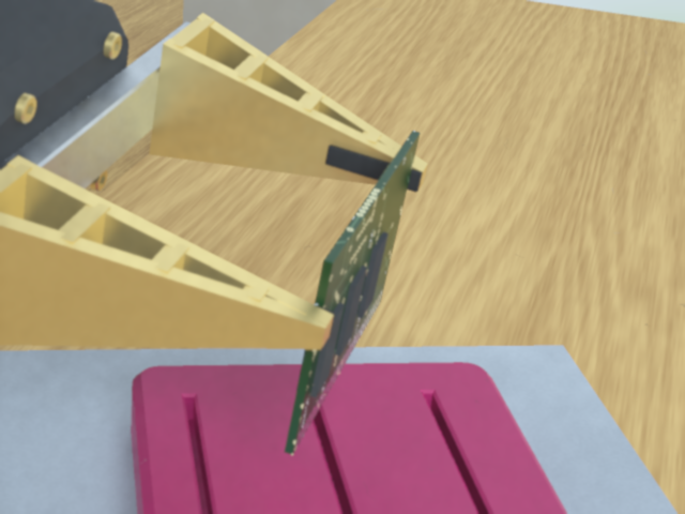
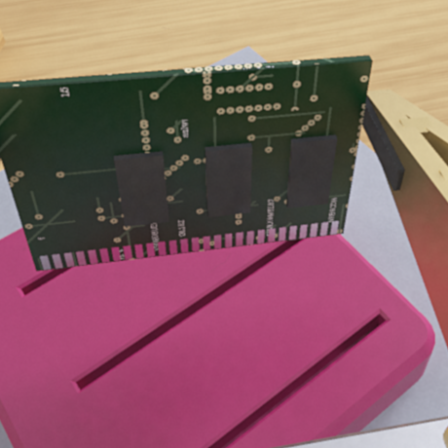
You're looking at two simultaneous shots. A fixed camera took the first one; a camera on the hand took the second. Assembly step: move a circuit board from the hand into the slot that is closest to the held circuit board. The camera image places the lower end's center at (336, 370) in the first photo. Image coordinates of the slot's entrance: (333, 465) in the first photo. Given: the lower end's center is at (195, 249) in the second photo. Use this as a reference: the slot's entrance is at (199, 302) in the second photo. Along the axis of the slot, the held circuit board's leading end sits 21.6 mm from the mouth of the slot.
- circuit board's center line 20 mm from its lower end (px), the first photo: (356, 281)
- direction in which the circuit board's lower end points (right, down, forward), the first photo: [-0.18, 0.84, 0.50]
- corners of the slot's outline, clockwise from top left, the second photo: (76, 379), (298, 231), (304, 237), (81, 388)
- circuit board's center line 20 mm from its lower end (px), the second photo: (191, 168)
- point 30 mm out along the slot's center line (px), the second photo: (181, 220)
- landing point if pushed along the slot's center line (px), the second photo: (206, 305)
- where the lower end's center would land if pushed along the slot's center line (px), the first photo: (327, 468)

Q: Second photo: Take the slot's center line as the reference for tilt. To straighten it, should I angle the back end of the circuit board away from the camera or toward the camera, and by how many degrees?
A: Toward the camera, 7 degrees

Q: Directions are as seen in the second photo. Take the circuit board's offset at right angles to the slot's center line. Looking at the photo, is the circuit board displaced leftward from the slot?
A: No

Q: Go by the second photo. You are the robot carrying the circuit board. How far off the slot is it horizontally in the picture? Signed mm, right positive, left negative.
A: +1 mm

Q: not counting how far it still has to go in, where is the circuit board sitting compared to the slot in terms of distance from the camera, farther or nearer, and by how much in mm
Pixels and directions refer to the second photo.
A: nearer, 1 mm

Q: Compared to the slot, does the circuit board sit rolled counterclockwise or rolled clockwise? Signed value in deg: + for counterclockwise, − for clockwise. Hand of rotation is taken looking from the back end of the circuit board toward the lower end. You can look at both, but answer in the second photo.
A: -27

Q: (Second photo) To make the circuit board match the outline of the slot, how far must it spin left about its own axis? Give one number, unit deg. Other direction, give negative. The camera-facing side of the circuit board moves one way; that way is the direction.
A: -27

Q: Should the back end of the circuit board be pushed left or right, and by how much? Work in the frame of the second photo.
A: Left, 5°

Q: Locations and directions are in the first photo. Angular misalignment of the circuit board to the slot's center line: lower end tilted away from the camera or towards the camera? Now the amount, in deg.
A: 6° away

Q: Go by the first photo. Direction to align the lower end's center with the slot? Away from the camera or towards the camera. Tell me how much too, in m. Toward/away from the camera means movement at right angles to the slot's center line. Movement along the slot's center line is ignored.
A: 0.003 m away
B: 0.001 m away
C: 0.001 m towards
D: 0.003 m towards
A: B
